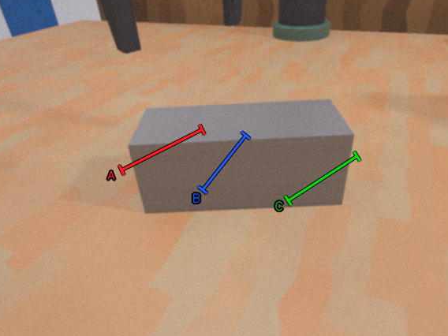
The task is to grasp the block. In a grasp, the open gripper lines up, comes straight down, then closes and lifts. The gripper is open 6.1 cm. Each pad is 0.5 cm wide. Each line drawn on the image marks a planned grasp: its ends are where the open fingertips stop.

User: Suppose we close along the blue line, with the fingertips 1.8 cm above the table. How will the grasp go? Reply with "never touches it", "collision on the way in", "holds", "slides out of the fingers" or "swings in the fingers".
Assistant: holds
